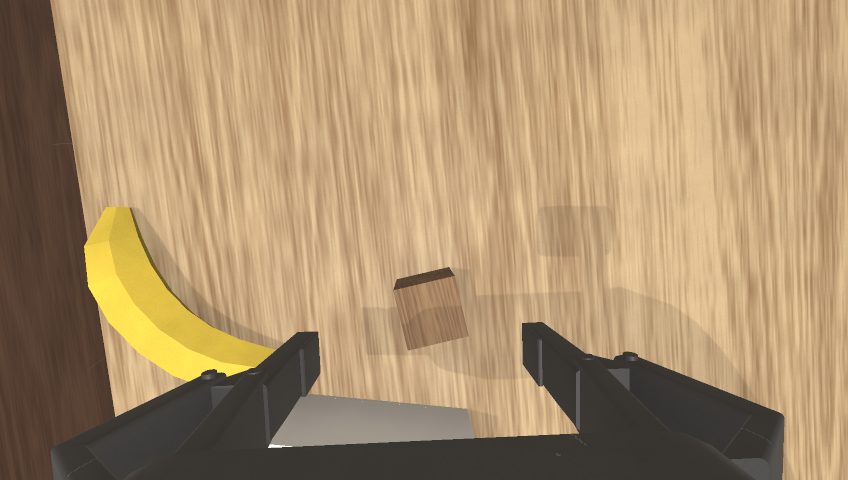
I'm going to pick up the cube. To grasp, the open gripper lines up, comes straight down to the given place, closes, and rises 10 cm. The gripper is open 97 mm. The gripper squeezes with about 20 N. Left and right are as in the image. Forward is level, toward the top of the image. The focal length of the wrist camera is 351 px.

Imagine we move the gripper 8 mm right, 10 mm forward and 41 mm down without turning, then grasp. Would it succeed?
Yes.
